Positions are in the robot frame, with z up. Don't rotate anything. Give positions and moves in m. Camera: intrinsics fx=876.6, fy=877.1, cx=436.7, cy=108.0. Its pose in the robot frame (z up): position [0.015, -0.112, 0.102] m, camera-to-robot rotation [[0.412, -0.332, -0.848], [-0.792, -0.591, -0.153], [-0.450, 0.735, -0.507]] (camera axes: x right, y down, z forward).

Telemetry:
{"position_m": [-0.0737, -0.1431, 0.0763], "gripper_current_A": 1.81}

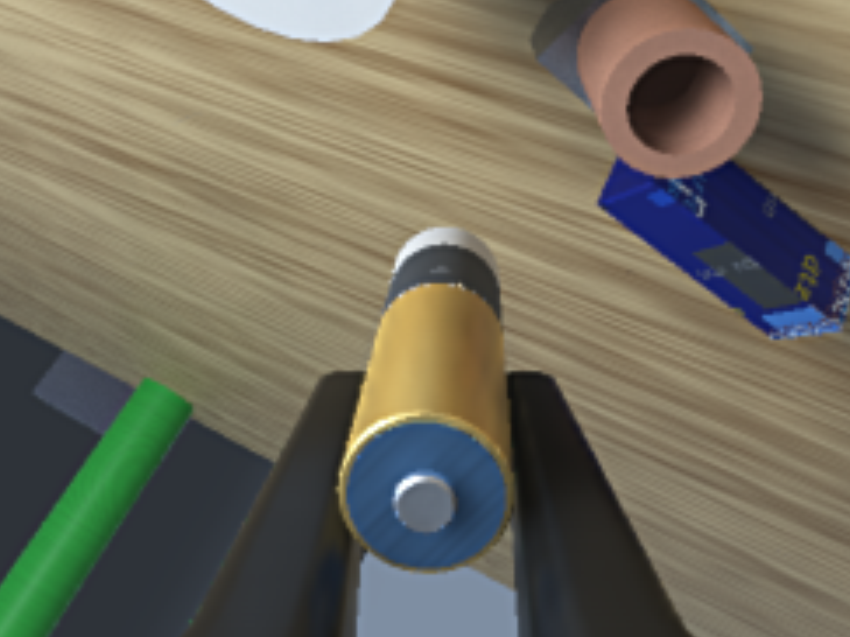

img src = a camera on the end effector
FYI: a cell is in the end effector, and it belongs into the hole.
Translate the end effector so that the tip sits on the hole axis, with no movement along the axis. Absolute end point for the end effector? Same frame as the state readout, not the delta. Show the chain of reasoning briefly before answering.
Now at [-0.0737, -0.1431, 0.0763]
Move by [0.0265, -0.0131, -0.0250]
x: -0.0737 + 0.0265 = -0.0472
y: -0.1431 - 0.0131 = -0.1562
z: 0.0763 - 0.0250 = 0.0513
Answer: [-0.0472, -0.1562, 0.0513]
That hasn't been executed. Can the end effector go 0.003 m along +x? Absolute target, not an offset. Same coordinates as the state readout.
[-0.0707, -0.1431, 0.0763]
